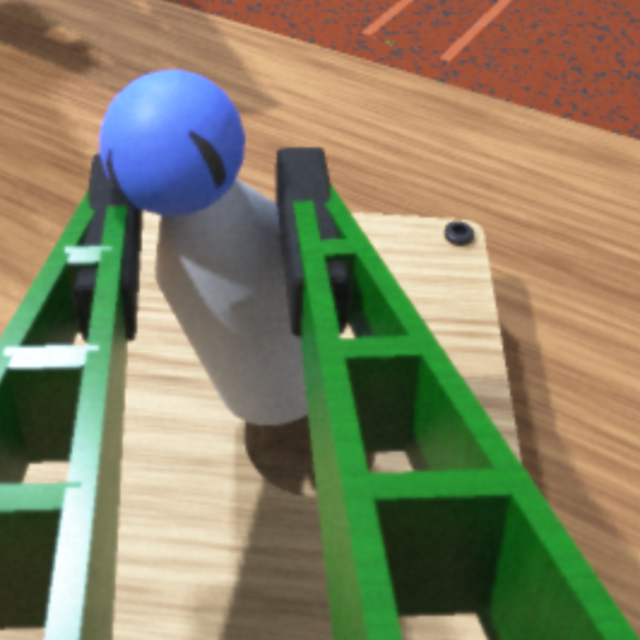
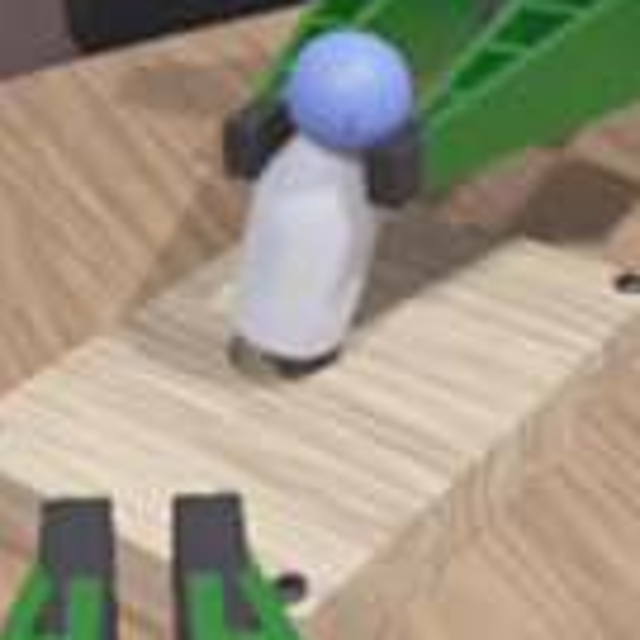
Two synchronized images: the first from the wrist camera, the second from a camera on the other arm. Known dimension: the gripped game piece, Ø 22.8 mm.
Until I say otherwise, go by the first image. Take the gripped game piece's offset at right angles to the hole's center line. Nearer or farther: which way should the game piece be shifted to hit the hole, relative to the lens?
Nearer
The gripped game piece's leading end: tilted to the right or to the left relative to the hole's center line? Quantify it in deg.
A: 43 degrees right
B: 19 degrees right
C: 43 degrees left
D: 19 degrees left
B
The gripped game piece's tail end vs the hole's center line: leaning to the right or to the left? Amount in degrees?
19 degrees left
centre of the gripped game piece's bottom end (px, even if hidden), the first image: (281, 368)
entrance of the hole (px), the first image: (310, 436)
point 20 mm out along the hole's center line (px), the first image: (315, 358)
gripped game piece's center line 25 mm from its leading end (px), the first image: (232, 268)
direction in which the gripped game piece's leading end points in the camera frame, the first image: [0.34, 0.77, 0.54]
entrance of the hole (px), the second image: (285, 347)
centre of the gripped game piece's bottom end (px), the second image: (288, 316)
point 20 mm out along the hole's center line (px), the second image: (277, 258)
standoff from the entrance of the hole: 11.4 mm
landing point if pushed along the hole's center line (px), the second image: (292, 366)
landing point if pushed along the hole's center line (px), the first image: (279, 411)
